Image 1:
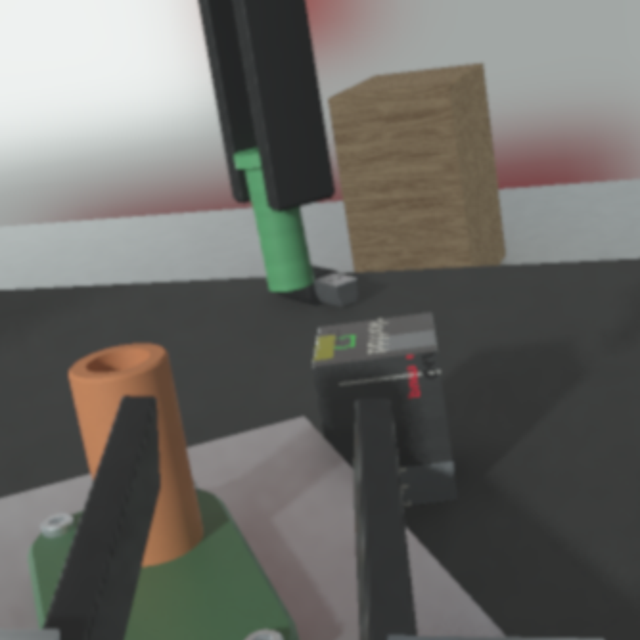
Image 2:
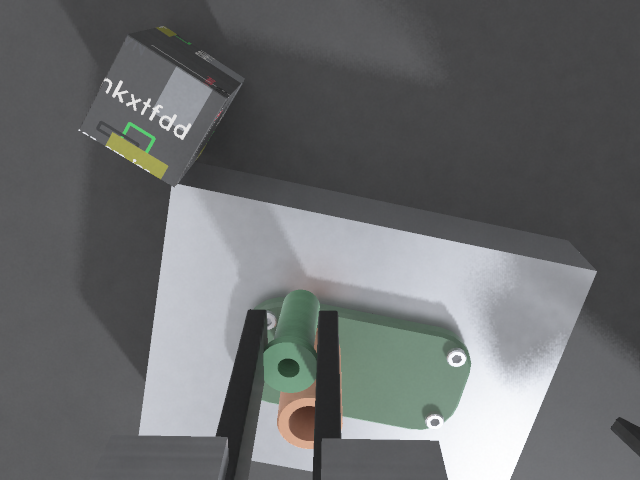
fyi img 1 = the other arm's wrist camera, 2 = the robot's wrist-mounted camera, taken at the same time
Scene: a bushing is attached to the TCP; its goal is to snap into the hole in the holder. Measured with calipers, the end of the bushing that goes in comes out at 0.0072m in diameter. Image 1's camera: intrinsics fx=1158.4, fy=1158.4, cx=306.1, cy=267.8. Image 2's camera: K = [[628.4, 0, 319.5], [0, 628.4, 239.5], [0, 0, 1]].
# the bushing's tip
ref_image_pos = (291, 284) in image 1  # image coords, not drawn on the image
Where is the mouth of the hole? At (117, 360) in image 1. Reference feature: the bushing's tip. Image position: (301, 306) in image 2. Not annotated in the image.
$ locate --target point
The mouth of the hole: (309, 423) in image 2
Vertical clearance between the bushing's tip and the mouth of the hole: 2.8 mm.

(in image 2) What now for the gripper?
Tilt the bushing's rear end 3.2° to the right, pivoting on its leading end. Move the bushing 3 mm to the right and 30 mm away from the viewer. Then push it straight in.
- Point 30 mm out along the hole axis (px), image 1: (74, 157)
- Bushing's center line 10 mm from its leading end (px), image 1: (279, 222)
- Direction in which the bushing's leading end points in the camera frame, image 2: [0.07, -0.37, 0.92]
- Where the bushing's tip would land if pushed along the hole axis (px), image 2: (302, 299)
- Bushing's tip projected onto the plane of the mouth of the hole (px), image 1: (294, 301)
